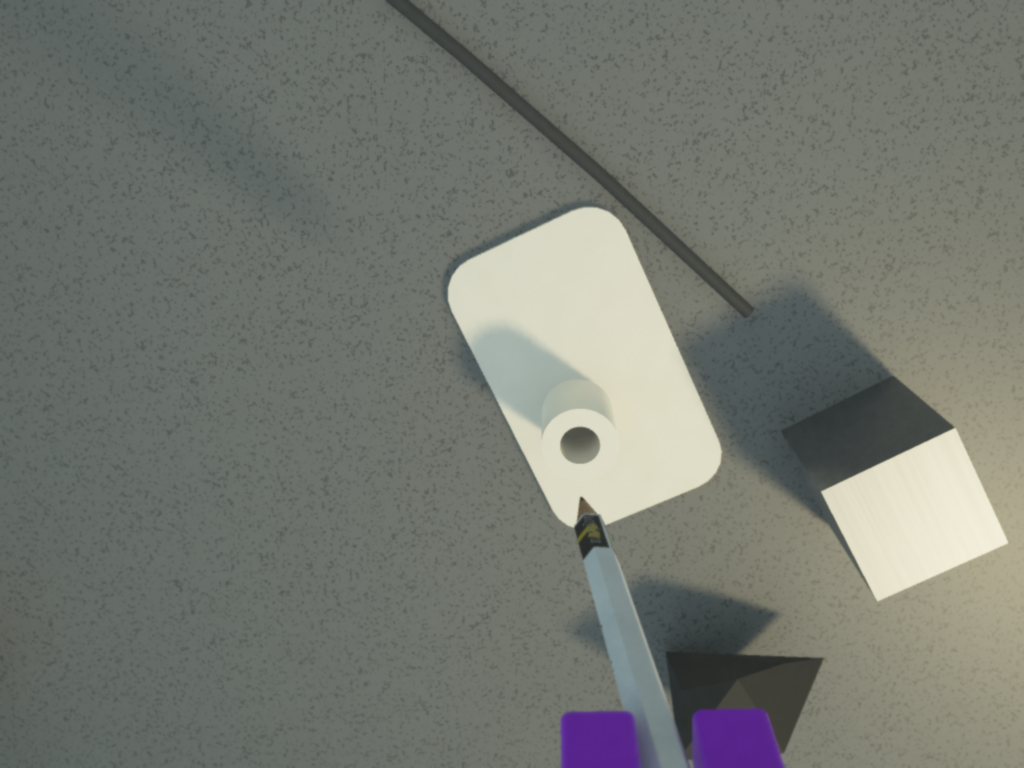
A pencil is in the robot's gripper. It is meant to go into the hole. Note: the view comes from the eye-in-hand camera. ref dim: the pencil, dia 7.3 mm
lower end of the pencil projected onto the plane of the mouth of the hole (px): x=576, y=432
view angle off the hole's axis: 21°
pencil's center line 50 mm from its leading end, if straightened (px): x=590, y=612
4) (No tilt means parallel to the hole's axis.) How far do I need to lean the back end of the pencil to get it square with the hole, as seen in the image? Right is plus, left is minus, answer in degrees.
-5°
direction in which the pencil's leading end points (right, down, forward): [-0.06, -0.29, 0.96]
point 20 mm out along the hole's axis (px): x=582, y=474
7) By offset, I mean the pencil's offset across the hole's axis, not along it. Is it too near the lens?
Yes
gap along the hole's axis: 42.9 mm
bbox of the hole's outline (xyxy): [559, 426, 600, 464]
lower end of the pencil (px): x=581, y=497
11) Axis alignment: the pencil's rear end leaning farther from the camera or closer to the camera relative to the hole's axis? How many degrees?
0°
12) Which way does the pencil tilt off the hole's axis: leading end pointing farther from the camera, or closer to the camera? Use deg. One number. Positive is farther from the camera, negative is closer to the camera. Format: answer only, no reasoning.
0
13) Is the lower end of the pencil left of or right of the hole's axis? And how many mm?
left, 0.8 mm
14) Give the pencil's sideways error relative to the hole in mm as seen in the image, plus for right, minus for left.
-0.8 mm
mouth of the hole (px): x=580, y=445
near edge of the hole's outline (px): x=578, y=426
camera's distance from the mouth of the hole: 26.2 cm
